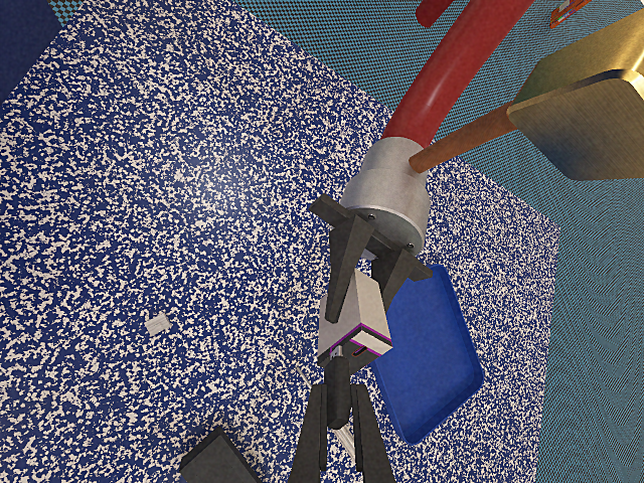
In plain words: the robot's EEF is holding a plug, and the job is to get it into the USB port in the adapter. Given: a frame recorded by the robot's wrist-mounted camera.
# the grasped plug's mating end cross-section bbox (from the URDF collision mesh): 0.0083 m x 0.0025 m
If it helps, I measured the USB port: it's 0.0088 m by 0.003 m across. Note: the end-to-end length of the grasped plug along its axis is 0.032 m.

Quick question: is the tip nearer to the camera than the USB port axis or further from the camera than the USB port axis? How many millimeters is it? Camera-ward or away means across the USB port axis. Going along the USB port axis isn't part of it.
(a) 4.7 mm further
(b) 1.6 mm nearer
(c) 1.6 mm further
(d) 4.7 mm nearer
d

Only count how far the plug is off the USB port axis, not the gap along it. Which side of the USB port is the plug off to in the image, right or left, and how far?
Left, 11.2 mm

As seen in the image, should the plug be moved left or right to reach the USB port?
Right

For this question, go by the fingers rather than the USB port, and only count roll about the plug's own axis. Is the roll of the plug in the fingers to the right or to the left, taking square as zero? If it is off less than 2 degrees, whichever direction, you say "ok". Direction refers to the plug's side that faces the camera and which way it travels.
Right

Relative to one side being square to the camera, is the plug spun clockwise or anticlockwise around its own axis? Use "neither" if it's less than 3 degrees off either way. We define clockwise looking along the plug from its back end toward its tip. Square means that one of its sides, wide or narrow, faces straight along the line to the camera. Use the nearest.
Clockwise

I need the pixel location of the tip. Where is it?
[336, 350]

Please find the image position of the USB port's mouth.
[359, 351]

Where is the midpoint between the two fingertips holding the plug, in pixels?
[339, 386]

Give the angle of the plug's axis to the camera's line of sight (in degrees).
54.8 degrees

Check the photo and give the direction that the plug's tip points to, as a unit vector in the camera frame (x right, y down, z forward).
[0.03, -0.54, 0.84]

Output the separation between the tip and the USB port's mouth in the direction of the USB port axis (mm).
2.3 mm

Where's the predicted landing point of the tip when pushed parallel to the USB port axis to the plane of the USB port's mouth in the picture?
[336, 345]

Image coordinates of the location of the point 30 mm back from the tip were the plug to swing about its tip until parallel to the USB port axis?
[337, 419]

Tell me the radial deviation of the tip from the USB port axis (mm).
12.1 mm
